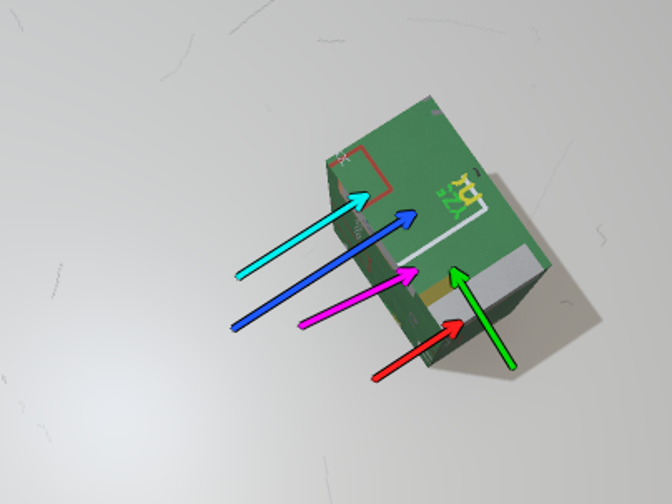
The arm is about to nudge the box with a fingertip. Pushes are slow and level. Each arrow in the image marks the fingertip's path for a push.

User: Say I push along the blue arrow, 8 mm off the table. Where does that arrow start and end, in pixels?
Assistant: From (234, 328) to (413, 213)

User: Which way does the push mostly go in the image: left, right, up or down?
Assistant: right

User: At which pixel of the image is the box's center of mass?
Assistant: (428, 245)

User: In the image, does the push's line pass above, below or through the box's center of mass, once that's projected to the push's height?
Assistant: Above it

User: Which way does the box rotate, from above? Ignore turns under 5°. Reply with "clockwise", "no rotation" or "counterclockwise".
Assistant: clockwise
